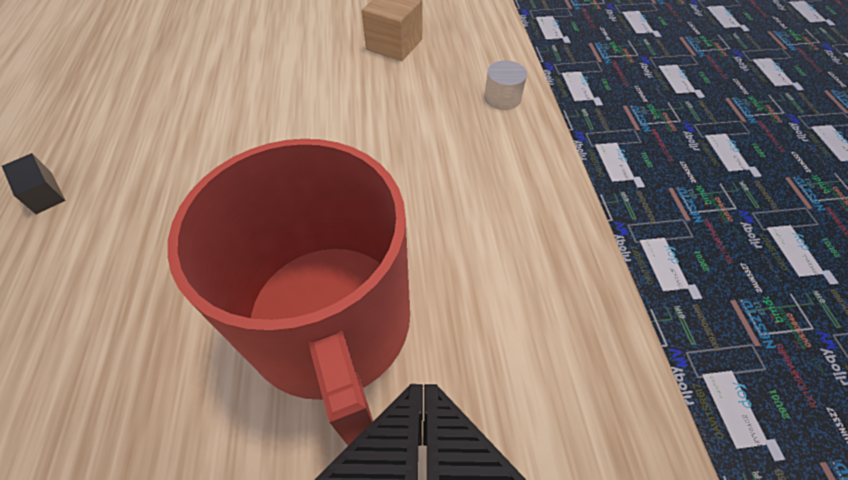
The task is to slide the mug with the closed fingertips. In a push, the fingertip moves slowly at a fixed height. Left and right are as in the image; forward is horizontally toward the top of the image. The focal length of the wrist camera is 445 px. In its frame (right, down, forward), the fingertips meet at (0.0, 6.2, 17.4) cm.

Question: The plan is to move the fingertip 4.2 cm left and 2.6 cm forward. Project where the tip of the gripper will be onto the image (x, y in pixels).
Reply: (323, 336)

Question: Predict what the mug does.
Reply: It slides, and turns clockwise by about 30° (seen from above).
